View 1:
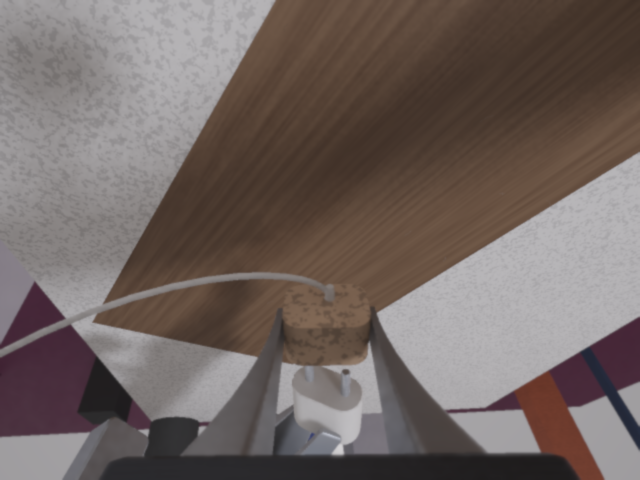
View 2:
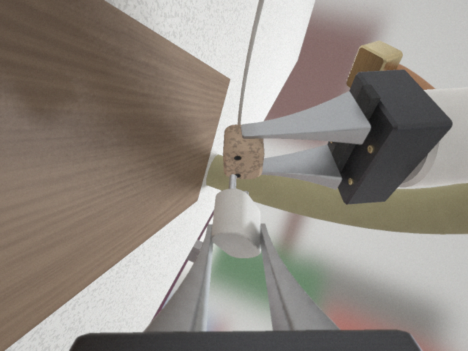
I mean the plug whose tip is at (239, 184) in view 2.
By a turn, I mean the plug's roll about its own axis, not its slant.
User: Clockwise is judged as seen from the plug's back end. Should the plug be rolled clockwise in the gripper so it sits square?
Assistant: yes
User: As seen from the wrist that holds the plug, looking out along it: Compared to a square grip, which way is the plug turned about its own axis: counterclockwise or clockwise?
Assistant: counterclockwise
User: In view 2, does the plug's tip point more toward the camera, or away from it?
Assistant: away
